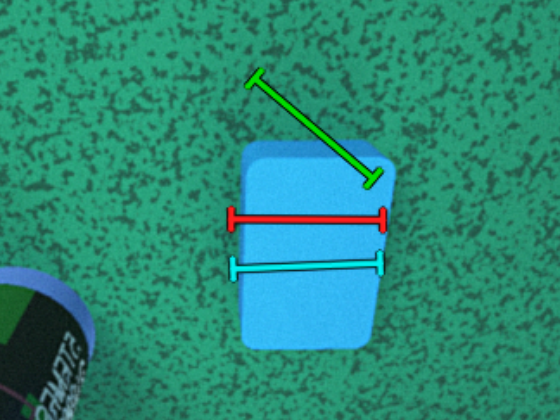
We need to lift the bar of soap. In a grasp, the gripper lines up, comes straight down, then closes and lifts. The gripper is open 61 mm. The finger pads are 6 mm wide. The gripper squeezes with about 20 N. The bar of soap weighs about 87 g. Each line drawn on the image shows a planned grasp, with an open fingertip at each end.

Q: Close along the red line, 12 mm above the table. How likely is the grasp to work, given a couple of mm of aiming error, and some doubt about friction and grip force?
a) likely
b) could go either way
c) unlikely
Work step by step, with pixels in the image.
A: Open fingertips: (231, 219) and (382, 220)
Way in: clear.
The fingers overlap it by 12 mm from their tips.
Width at the pads: 53 mm
Once gripped, the pads press on it head-on.
Weight: about 87 g
Center of mass: (307, 247), 13 mm horizontally from the middle of where it's gripped
The pads can hold that.
Answer: a
